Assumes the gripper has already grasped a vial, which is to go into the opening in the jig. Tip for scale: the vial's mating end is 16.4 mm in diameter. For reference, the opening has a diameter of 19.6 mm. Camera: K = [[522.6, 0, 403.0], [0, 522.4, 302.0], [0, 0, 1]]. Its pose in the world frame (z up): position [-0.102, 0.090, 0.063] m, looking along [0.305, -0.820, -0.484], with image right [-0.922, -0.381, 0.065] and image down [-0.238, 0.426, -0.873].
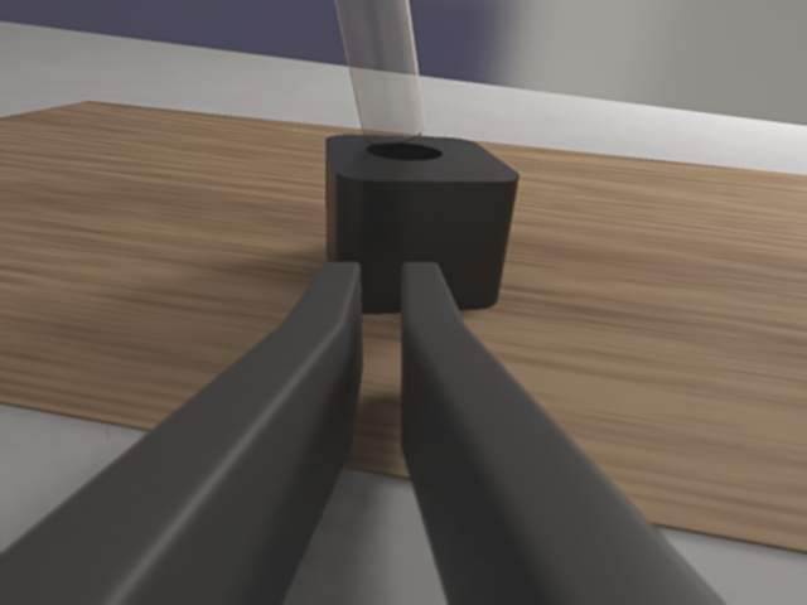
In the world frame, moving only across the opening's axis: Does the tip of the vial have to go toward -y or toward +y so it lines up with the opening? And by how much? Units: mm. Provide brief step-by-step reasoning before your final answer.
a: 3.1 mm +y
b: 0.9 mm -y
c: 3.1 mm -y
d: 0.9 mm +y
Move to the right ≈ 2.7 mm, along [-0.93, -0.38, 0.00]
Move further from the camera ≈ -4.4 mm, along [0.38, -0.93, 0.00]
y: 2.7 × -0.38 + -4.4 × -0.93 = 3.1 mm
=> a

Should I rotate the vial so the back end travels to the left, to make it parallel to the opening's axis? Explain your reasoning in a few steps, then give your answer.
Tip at x=394, y=135
20 mm back along its center line: x=380, y=52
If it were straight, that would be at x=399, y=50
The difference has a component of 18.6 px to the left
At about 4.17 px/mm, that's 18.6 / 4.17 = 4.5 mm
Its back end leans asin(4.5 / 20) = 13° that way, so its tip points to the right
=> no

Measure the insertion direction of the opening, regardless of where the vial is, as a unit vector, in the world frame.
[0.00, 0.00, -1.00]

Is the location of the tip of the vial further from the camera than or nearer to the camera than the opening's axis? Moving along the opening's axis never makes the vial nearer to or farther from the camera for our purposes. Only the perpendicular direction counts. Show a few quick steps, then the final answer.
Tip at x=394, y=135, opening at x=404, y=151
Gap along the axis ≈ 2.9 mm
Pushed straight in, it lands at x=394, y=146
Its miss has a component of 3.9 px further from the camera
Scale that way ≈ 0.88 px/mm
Offset = 3.9 / 0.88 = 4.4 mm
=> further

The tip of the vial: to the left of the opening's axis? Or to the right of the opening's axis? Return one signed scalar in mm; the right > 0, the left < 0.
-2.7

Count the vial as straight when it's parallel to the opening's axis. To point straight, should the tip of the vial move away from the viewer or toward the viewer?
toward

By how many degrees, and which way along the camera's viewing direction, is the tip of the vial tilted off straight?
7° away from the camera

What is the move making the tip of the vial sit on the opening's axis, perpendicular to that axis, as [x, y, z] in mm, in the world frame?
[-4.2, 3.1, 0.0]
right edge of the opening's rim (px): x=442, y=153
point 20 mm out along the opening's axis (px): x=410, y=65
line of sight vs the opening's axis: 77°
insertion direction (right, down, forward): [-0.07, 0.87, 0.48]
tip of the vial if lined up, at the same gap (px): x=405, y=139
